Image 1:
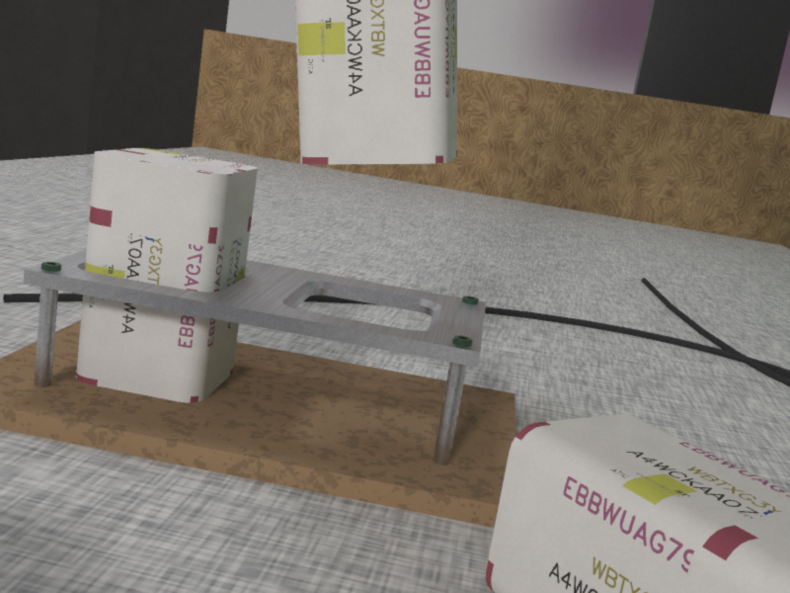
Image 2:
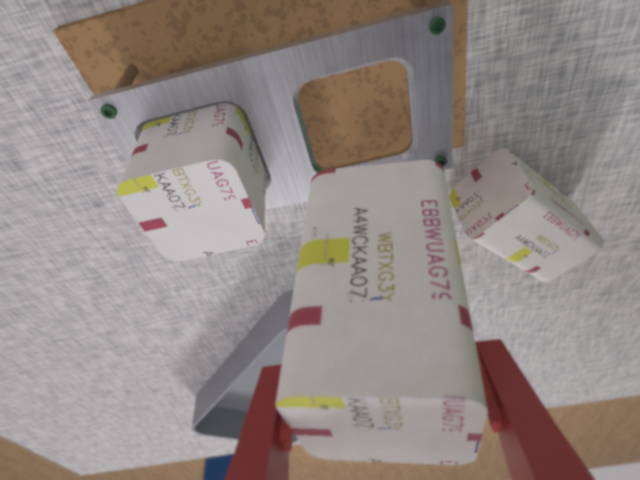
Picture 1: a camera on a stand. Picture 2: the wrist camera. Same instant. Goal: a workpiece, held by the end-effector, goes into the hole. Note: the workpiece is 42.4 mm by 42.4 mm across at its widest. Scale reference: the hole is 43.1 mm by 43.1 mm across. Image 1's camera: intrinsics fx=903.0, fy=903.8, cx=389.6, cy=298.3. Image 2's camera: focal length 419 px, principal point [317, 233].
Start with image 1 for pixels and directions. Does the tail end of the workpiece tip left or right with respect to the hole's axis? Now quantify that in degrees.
10° left
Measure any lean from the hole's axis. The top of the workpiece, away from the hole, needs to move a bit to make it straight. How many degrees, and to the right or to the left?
10° to the right
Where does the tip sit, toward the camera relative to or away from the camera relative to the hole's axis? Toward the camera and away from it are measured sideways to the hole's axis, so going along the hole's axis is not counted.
Toward
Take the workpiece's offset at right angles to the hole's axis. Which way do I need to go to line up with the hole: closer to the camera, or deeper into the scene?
Deeper into the scene.
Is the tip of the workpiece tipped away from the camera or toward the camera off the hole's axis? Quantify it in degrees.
1° toward
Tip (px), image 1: [382, 160]
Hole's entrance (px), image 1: [365, 303]
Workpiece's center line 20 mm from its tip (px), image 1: [381, 91]
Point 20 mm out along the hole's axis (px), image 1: [375, 242]
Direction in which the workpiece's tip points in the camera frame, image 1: [0.02, 0.98, 0.20]
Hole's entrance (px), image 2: [358, 123]
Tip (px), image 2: [379, 213]
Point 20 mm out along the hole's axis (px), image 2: [366, 150]
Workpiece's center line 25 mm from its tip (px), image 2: [380, 271]
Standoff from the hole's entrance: 46.5 mm
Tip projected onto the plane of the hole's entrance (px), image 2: [360, 140]
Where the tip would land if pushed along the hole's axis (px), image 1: [360, 308]
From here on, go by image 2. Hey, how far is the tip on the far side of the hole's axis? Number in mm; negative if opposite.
8.1
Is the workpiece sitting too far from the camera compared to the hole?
Yes
